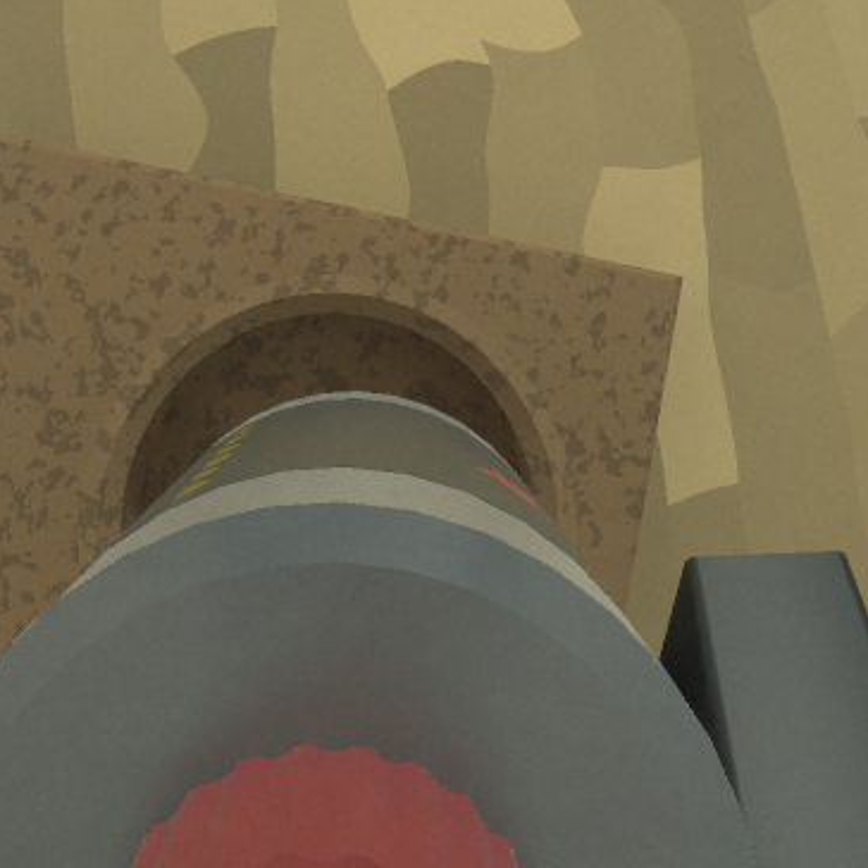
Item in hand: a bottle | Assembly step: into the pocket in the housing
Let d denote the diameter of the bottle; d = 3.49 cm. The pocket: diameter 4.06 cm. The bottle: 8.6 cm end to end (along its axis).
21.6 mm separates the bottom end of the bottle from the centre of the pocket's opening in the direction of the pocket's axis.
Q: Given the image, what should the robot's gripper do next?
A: Move the bottle 2.4 mm left and 3.2 mm toward the top of the picture. Then push it straight in.
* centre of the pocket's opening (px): (328, 527)
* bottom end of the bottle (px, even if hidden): (350, 606)
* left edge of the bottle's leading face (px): (164, 606)
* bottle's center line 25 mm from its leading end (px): (345, 678)
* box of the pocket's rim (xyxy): [118, 313, 537, 751]
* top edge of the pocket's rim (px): (330, 313)
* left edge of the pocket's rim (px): (117, 528)
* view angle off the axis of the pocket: 8°
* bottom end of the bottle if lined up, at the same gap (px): (321, 566)
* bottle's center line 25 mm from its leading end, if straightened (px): (346, 678)
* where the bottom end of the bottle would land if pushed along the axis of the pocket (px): (353, 561)
